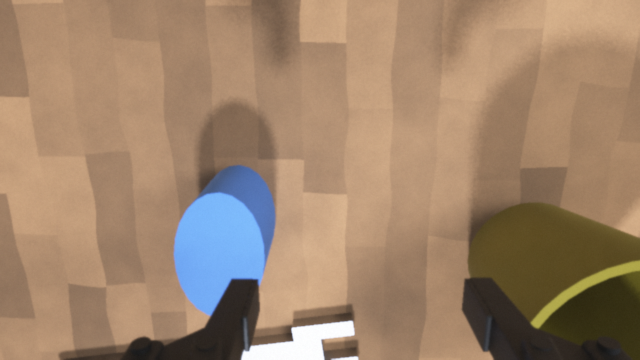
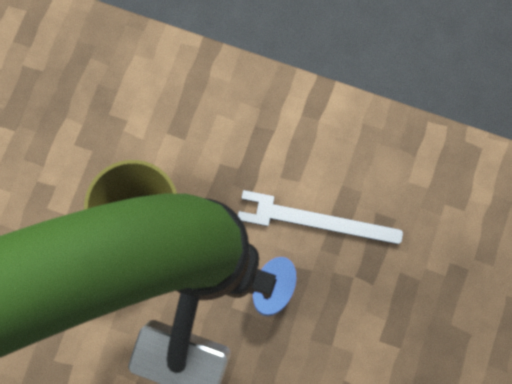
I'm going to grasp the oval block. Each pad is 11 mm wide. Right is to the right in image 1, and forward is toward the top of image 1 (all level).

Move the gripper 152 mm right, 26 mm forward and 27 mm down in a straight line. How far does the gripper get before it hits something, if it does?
About 28 mm
